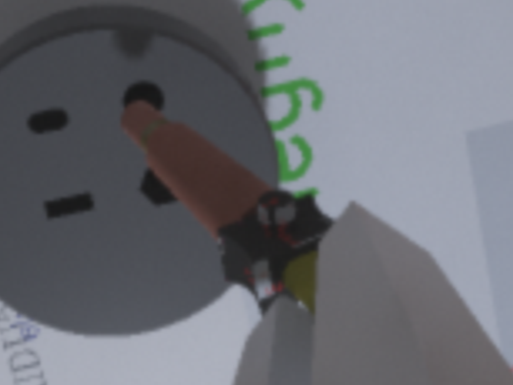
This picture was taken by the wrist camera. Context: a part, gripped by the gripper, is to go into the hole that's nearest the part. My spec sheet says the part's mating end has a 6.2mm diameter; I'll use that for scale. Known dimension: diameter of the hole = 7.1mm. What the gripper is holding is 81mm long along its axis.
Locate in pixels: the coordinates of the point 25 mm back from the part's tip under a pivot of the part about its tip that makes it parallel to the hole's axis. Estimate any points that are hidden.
[145, 171]

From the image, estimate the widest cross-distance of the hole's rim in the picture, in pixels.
42

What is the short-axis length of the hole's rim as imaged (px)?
39

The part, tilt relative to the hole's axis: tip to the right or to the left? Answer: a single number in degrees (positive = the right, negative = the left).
-19

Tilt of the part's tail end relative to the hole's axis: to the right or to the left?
right

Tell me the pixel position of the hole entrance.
[143, 100]

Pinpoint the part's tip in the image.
[137, 118]

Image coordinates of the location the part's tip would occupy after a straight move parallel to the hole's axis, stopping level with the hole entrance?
[134, 98]

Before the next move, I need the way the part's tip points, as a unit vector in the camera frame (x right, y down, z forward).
[-0.50, -0.35, 0.80]

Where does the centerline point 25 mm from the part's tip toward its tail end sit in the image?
[202, 176]

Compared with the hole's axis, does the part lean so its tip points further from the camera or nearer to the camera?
nearer

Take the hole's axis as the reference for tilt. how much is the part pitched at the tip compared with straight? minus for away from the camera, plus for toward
+7°

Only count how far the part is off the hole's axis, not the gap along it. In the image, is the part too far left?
Yes

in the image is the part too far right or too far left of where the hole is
too far left

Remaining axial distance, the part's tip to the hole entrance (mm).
11.1 mm

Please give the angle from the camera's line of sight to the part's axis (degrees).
31
